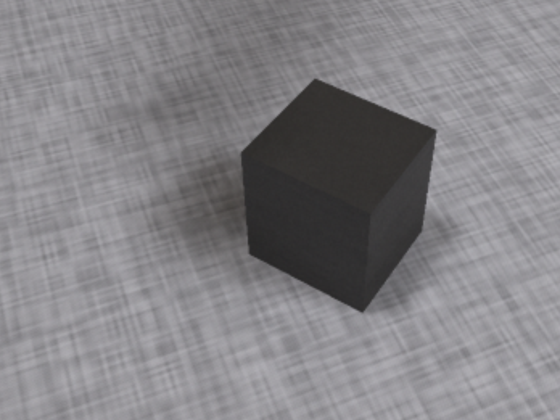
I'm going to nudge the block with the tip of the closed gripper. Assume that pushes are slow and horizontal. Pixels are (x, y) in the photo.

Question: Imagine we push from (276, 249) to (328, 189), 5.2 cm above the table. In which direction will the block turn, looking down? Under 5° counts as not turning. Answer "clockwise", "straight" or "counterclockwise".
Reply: straight
